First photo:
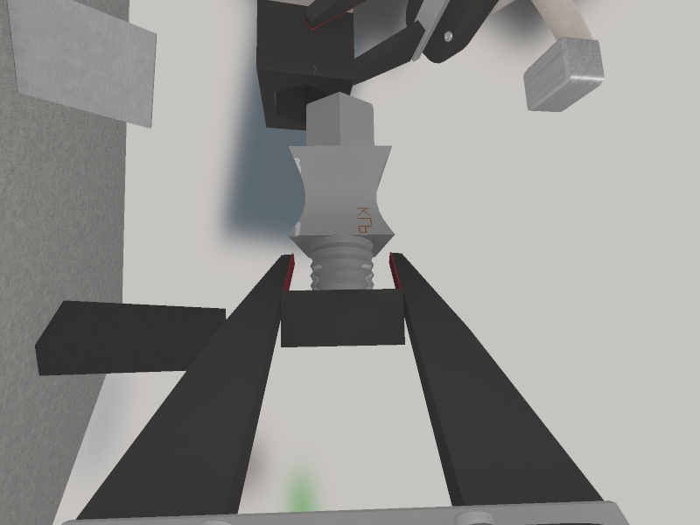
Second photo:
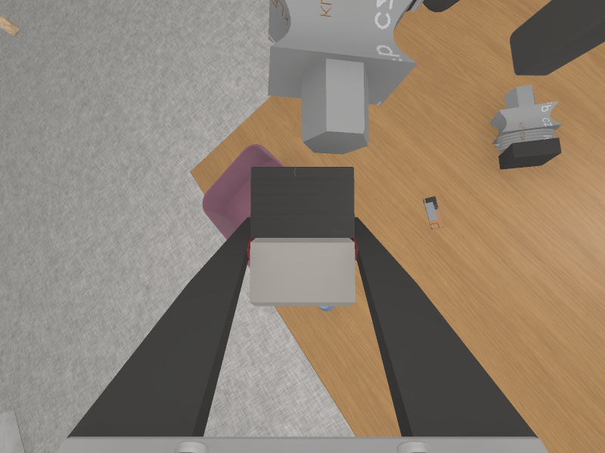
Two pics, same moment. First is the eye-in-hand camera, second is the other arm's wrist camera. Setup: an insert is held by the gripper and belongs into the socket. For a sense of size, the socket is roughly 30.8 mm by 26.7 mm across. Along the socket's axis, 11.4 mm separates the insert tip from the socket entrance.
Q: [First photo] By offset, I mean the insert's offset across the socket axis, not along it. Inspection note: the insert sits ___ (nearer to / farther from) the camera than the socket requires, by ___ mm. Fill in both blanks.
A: Nearer to, 13.1 mm

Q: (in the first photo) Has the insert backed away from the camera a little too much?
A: No

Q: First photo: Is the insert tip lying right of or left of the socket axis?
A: Right

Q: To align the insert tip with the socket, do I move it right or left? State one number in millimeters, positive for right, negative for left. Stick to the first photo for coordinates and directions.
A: -15.2

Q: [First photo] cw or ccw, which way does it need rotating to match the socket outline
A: cw

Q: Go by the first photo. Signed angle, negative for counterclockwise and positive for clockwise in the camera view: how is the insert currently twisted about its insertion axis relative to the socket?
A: -9°
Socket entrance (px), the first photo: (305, 106)
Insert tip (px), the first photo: (339, 114)
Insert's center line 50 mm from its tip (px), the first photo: (341, 232)
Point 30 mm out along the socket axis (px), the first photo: (305, 169)
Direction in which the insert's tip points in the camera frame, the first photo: [-0.02, -0.99, 0.10]
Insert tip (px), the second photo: (335, 144)
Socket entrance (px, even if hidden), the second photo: (302, 177)
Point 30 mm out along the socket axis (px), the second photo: (302, 117)
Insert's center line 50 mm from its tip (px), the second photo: (335, 33)
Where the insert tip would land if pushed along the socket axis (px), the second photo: (336, 170)
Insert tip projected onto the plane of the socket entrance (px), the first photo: (339, 88)

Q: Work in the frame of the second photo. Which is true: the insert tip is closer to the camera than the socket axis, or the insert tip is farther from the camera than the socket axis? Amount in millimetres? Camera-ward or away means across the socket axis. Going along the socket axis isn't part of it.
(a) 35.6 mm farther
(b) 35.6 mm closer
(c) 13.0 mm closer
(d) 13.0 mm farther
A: c

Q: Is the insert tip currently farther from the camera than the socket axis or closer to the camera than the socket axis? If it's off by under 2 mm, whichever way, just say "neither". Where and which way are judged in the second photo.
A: Closer
